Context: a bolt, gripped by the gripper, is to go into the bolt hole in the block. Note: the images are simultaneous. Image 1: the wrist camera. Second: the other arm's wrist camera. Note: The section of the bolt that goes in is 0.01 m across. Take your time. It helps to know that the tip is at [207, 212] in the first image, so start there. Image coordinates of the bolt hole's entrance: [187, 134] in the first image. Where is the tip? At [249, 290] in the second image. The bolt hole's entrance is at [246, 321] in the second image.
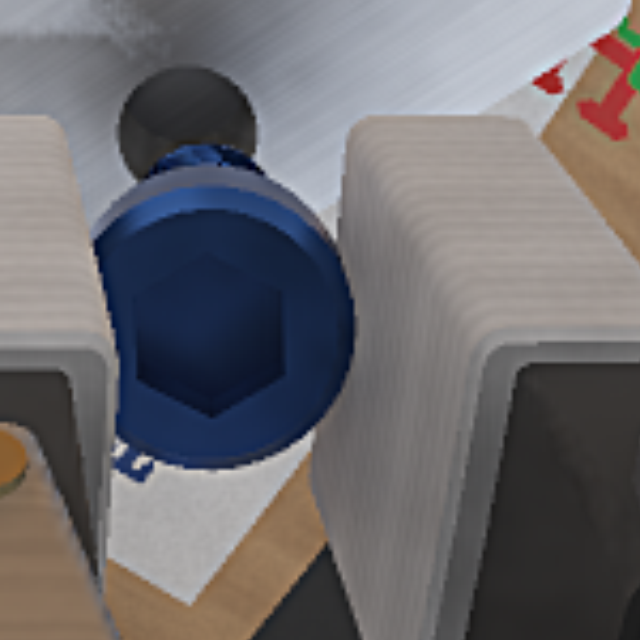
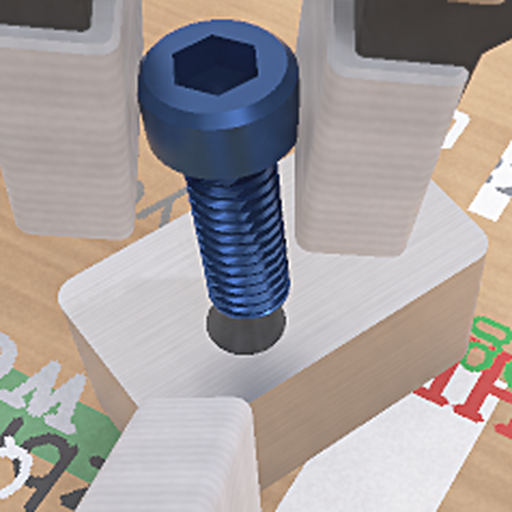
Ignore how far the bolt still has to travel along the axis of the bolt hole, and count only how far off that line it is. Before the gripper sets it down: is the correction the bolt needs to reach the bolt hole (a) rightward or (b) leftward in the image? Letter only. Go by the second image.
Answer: b
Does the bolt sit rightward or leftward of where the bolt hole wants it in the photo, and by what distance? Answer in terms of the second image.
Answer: Rightward, 1 mm
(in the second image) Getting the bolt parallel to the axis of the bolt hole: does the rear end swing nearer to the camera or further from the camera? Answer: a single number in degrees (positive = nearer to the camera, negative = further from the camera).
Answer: 6
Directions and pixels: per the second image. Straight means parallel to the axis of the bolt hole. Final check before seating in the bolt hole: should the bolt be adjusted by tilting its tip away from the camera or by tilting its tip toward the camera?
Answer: It should be adjusted by tilting its tip 6° away from the camera.
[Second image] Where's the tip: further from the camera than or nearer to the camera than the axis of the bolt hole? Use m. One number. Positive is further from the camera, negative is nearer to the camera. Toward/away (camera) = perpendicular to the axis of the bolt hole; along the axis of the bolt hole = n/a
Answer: -0.003
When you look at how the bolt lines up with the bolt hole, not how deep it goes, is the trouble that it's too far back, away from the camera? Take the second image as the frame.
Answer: No
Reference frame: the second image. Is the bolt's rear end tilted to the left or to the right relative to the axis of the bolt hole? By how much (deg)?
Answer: left, 1°
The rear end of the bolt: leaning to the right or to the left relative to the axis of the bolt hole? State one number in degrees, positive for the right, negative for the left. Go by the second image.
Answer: -1
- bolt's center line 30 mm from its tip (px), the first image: [209, 334]
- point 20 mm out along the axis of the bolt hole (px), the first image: [194, 219]
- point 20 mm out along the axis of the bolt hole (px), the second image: [231, 215]
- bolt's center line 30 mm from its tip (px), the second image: [215, 68]
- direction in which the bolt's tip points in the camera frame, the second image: [0.03, 0.50, 0.86]
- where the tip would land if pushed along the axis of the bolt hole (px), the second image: [255, 338]
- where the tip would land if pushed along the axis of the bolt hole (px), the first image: [203, 170]
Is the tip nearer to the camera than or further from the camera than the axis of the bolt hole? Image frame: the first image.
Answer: further
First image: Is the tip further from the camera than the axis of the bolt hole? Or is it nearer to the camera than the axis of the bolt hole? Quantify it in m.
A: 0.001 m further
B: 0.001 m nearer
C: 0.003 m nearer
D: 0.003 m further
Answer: D
